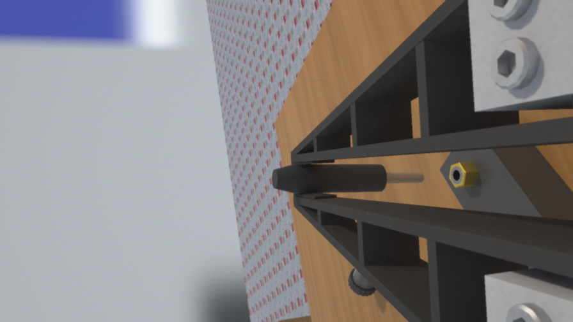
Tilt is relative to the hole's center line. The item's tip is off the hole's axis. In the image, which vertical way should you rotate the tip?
Up
